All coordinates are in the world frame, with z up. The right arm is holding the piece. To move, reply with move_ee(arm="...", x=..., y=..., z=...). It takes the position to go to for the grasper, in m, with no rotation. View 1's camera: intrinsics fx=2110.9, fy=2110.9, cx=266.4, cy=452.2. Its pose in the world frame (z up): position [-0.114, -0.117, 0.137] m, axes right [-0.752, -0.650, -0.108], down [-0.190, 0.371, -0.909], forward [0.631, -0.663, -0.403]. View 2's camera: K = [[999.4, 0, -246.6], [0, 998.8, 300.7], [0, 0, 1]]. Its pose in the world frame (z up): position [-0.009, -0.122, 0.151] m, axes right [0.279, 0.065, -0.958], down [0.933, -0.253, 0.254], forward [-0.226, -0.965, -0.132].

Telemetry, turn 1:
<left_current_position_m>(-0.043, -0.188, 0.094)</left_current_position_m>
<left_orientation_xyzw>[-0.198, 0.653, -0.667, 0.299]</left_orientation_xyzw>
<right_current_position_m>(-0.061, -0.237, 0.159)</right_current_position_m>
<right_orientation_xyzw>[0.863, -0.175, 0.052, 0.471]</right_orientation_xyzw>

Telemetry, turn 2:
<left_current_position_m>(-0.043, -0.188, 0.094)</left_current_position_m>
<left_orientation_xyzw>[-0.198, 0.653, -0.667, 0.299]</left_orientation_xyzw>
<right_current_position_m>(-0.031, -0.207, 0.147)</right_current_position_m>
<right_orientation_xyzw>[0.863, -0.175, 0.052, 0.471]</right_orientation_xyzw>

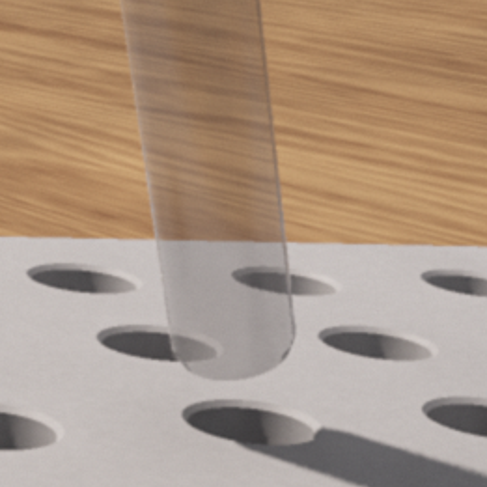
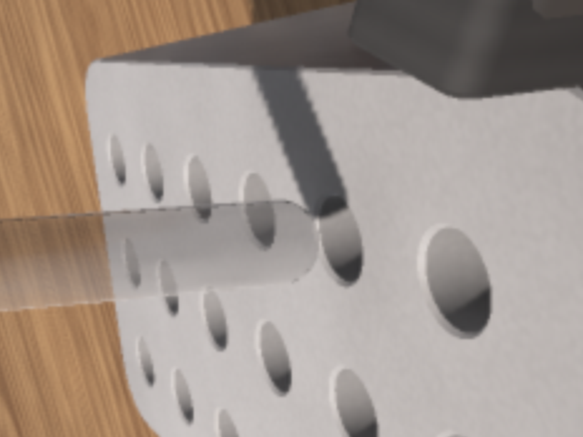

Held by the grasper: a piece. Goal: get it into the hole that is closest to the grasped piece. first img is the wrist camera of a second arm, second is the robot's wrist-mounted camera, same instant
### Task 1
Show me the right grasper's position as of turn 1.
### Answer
(-0.061, -0.237, 0.159)
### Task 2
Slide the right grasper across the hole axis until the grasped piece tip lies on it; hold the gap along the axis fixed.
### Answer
move_ee(arm="right", x=-0.031, y=-0.210, z=0.146)
